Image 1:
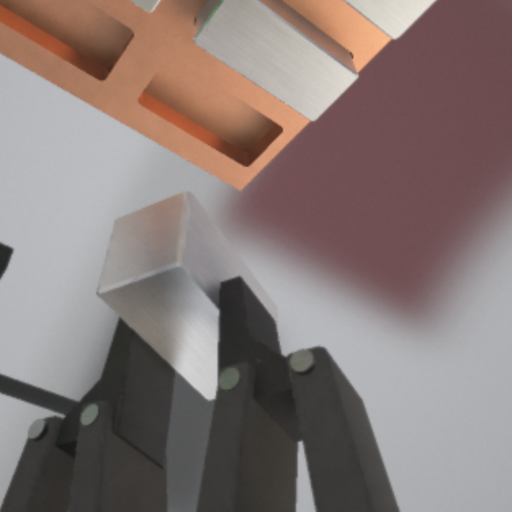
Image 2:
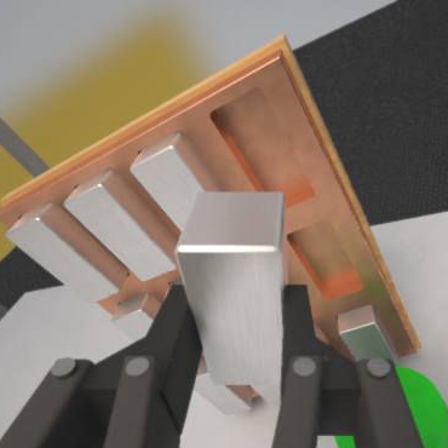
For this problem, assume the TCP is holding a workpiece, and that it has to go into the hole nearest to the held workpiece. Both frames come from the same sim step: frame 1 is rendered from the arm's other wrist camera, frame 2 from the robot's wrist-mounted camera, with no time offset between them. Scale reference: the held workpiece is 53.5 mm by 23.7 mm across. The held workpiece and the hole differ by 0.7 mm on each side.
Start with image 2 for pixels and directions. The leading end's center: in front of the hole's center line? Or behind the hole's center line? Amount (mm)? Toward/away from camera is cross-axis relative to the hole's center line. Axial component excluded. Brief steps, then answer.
Image 2: leading end at (249,268), hole at (266,157)
Image 1: leading end at (201,266), hole at (211,115)
Let g be the gap along the axis, d the offset away from image 2's camera, and s the offset to the right in image 2
s ≈ 0.0 mm
In image 2 it looks 32.9 mm out along the axis: 0.43 g + 0.9 d = 32.9
In image 1 it looks 42.4 mm out along the axis: 0.54 g - 0.79 d + 0.3 s = 42.4
Solving: g = 77.7 mm, d = -0.6 mm
Answer: In front, 0.6 mm
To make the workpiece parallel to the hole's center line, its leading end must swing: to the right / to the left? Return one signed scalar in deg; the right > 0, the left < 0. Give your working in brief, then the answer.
Leading end at (249,268)
20 mm back along its center line: (242,315)
If it were straight, that would be at (242,315)
The difference has a component of 0.0 px to the left
At about 3.7 px/mm, that's 0.0 / 3.7 = 0.0 mm
Its tail end leans asin(0.0 / 20) = 0° that way
Answer: 0
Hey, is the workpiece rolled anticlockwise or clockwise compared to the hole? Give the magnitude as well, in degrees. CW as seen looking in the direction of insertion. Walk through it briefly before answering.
Across its leading end, its midline runs from (213,268) to (285,268)
Matched to the hole, that would run from (219,280) to (281,255)
So it's rolled about 26° clockwise
Answer: Clockwise, 26°
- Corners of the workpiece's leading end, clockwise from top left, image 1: (115,219), (188,190), (276,306), (211,326)
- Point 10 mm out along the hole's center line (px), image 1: (210,130)
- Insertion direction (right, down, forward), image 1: [0.04, -0.64, 0.77]
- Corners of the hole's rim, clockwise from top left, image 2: (207,113), (259,85), (316,195), (271,215)
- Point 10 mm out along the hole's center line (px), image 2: (264,168)
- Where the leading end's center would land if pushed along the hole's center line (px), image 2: (266,156)
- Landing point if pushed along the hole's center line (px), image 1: (212,117)
